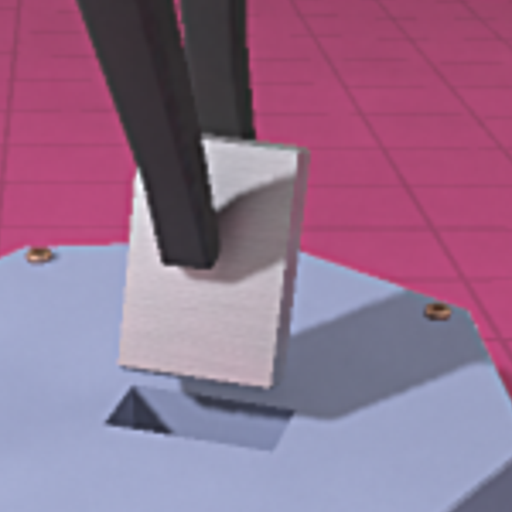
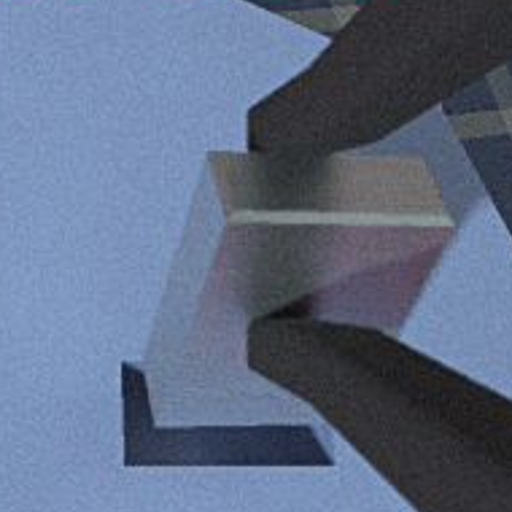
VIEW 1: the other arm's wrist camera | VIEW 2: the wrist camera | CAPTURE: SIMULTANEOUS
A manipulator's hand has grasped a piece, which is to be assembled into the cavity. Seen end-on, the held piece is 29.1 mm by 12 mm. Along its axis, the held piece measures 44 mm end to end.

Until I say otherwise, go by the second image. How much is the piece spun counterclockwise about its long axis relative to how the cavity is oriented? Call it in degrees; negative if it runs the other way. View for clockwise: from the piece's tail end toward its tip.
+2
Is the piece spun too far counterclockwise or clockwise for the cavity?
Counterclockwise
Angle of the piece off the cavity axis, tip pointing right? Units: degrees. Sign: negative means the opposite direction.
+1
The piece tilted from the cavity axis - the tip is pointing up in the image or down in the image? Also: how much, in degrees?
Down, 22 degrees
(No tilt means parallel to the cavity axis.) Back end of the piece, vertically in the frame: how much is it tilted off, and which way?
22°, up
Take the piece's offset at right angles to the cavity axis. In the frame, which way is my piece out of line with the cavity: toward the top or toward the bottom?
top
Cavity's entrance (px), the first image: (200,417)
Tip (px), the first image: (201,377)
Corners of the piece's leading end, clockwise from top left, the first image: (124,370), (139,364), (277,385), (265,391)
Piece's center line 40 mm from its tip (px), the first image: (224,161)
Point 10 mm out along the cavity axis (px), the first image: (200,370)
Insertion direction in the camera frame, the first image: [-0.03, 0.83, 0.56]
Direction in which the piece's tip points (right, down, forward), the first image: [-0.12, 0.97, 0.22]
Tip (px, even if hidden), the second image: (242,395)
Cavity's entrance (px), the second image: (228,413)
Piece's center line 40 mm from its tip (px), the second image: (322,207)
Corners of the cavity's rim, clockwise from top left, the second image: (120,361), (325,365), (335,466), (124,465)
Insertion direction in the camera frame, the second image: [-0.20, 0.34, 0.92]
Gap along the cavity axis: 8.0 mm
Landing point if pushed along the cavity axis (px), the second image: (227,407)
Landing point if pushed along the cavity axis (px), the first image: (201,414)
